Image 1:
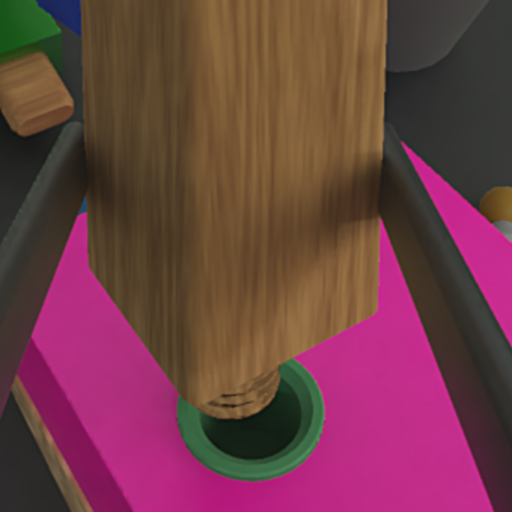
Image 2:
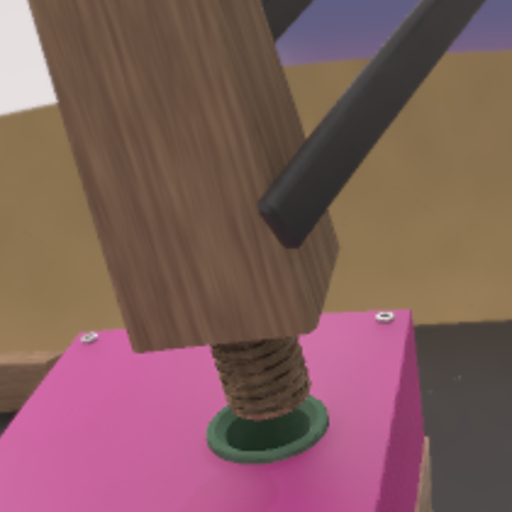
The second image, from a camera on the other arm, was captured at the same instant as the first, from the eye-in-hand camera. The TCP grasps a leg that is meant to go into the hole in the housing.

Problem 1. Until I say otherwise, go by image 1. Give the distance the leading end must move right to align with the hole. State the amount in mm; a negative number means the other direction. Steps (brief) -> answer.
Leading end at (229, 378), hole at (250, 406)
Gap along the axis ≈ 7.0 mm
Pushed straight in, it lands at (229, 403)
Its miss has a component of 21.3 px left
Scale that way ≈ 6.22 px/mm
Offset = 21.3 / 6.22 = 3.4 mm
Final answer: 3.4
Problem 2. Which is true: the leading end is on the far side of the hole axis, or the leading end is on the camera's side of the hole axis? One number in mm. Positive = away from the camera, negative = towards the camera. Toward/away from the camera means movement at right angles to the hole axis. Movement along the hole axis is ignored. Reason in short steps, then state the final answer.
Image 1: leading end at (229, 378), hole at (250, 406)
Image 2: leading end at (270, 395), hole at (266, 421)
Let g be the gap along the axis, d the offset away from image 1's camera, and s the offset to the right in image 1
s ≈ -3.4 mm
In image 1 it looks 4.0 mm out along the axis: 0.52 g + 0.86 d + 0.02 s = 4.0
In image 2 it looks 4.4 mm out along the axis: 0.85 g - 0.32 d + 0.41 s = 4.4
Solving: g = 7.0 mm, d = 0.5 mm
Final answer: 0.5
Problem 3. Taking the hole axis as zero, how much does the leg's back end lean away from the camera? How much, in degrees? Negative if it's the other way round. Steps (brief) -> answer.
If it were straight, the leg would be seen about 33° from end-on
It's seen about 38° from end-on
Its back end leans 38 - 33 = 5° away from the camera, so its leading end points towards the camera
Final answer: 5
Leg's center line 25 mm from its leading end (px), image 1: (229, 267)
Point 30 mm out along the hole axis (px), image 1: (253, 291)
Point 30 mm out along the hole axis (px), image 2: (235, 278)
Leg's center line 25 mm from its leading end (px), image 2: (234, 277)
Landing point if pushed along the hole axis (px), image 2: (276, 427)
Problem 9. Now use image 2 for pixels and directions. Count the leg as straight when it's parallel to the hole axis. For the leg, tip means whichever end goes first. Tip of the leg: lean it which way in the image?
Left
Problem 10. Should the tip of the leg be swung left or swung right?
It should be swung left.
